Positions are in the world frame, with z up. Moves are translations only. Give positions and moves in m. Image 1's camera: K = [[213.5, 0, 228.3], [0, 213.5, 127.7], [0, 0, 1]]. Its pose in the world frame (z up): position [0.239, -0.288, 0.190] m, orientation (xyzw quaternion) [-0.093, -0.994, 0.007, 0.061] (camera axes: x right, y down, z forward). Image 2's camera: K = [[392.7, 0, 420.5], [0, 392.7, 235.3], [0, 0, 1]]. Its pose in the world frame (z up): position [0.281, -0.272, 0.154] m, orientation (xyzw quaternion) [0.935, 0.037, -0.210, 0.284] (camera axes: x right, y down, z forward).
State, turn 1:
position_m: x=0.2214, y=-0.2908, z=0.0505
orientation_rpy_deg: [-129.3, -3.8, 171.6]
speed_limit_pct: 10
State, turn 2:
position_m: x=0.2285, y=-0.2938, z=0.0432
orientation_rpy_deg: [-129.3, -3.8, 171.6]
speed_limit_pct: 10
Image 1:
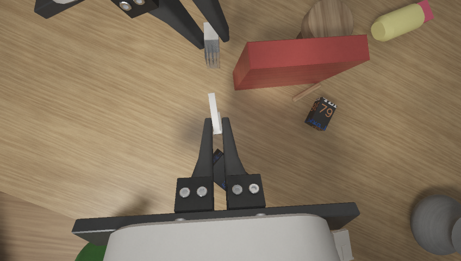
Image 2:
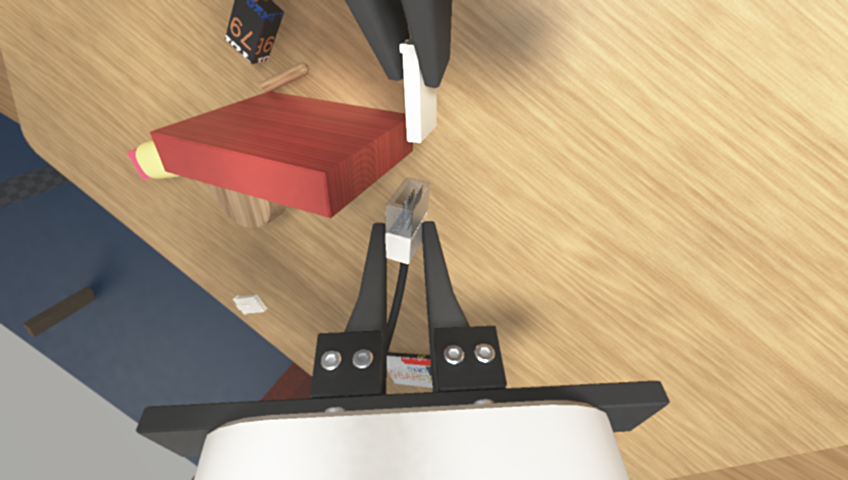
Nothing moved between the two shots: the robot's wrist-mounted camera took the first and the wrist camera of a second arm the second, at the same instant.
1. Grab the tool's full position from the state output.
x=0.2285, y=-0.2938, z=0.0432
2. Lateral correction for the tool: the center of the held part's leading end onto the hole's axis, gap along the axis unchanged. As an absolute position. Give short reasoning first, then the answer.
Now at x=0.2285, y=-0.2938, z=0.0432
Move by x=-0.0016, y=0.0000, z=0.0041
x: 0.2285 - 0.0016 = 0.2269
y: -0.2938 + 0.0000 = -0.2938
z: 0.0432 + 0.0041 = 0.0473
Answer: x=0.2269, y=-0.2938, z=0.0473
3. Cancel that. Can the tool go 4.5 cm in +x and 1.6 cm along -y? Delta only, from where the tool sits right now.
x=0.0450, y=-0.0160, z=0.0000
